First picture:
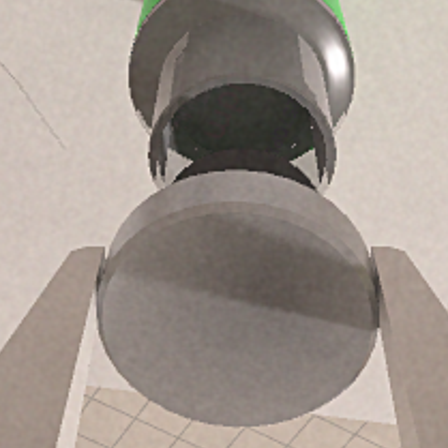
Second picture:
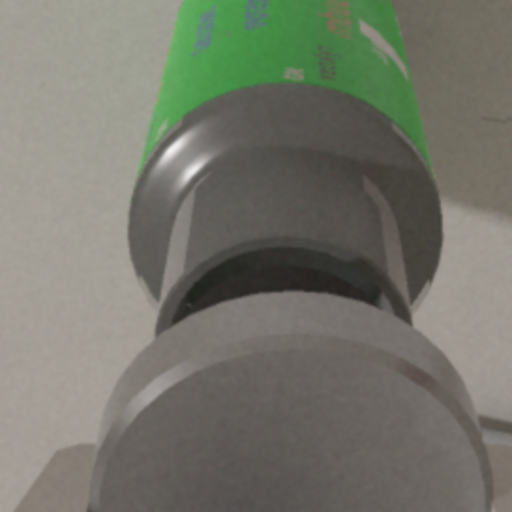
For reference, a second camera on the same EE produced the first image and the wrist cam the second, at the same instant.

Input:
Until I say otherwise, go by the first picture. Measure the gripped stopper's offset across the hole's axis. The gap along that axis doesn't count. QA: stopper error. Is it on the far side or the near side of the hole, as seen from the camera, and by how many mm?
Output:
Far side, 4.6 mm
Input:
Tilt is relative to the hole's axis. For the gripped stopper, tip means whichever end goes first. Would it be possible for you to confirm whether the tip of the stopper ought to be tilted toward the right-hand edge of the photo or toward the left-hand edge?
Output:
It ought to be tilted toward the left-hand edge.
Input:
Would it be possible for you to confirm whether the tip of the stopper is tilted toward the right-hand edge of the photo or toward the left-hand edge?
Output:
It is tilted toward the right-hand edge.
